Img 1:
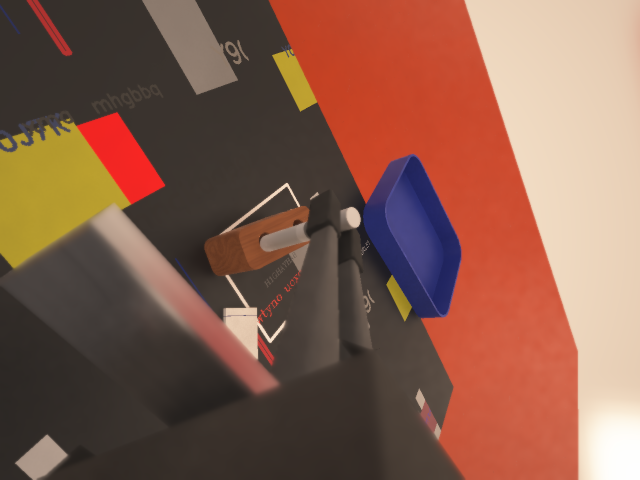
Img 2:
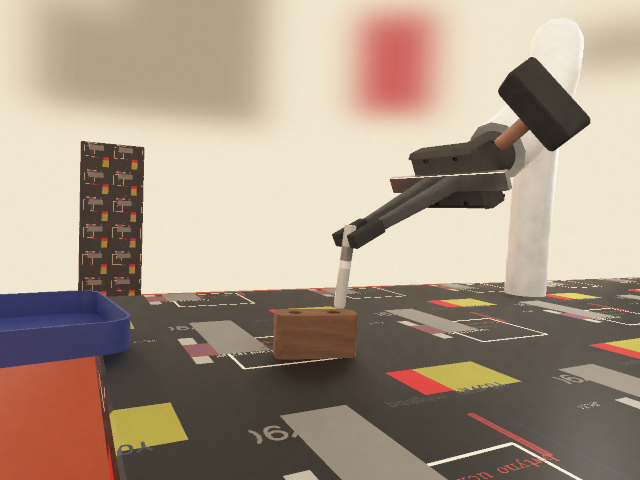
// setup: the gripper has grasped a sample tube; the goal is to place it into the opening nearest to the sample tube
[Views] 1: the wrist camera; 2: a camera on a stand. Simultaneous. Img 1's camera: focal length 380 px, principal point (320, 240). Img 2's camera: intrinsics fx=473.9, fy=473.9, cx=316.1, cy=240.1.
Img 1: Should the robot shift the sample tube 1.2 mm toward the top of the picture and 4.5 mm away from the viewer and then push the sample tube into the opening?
No. Tilt the sample tube's tail end 5° away from the viewer, pivoting on its tip. Then make that move, and push it straight in.
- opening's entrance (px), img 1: (266, 241)
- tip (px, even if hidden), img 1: (263, 244)
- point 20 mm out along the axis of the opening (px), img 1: (291, 235)
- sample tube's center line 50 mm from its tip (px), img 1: (325, 225)
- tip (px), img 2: (338, 309)
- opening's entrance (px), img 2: (333, 312)
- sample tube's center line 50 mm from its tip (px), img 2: (347, 247)
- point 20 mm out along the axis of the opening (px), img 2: (334, 287)
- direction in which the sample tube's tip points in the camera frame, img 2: [-0.13, 0.99, 0.08]
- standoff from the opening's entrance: 1.7 mm
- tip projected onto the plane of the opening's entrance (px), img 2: (338, 311)
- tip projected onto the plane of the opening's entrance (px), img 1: (261, 245)
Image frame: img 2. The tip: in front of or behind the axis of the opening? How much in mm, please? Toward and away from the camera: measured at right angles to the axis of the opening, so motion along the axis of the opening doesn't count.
behind, 1.9 mm
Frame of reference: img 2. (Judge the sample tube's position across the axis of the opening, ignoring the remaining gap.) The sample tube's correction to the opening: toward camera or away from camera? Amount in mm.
Toward camera, 1.9 mm.
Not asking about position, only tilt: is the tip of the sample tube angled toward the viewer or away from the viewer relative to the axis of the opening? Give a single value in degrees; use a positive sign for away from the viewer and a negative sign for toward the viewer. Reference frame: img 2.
1
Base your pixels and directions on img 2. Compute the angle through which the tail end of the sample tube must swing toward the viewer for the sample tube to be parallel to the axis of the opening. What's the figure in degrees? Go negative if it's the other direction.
-1
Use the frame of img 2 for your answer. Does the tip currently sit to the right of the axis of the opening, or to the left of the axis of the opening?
right
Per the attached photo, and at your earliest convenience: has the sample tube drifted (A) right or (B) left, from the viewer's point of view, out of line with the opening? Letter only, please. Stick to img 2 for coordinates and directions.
A
